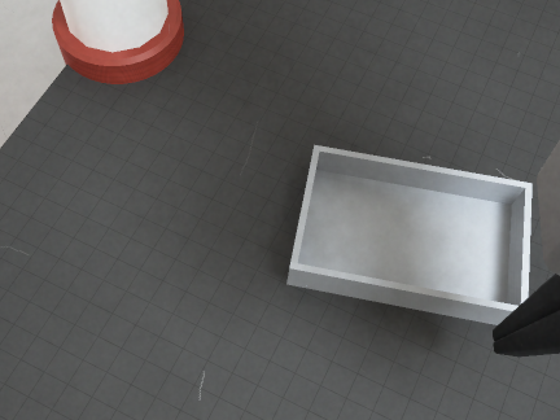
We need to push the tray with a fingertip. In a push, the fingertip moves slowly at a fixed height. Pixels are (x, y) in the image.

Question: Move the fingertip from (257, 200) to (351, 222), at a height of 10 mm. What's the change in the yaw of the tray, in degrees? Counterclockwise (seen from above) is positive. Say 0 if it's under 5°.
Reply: 0
